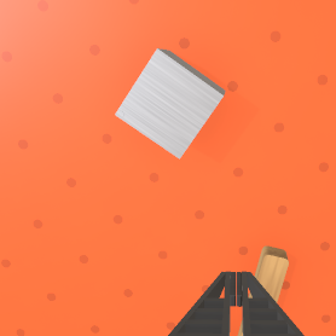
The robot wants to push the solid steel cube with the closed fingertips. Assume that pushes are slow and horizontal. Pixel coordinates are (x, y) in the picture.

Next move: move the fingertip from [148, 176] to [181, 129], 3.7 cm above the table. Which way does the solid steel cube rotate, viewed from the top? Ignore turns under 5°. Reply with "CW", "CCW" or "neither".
CCW

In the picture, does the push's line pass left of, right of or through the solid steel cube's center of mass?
Right of it

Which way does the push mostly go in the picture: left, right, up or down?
up
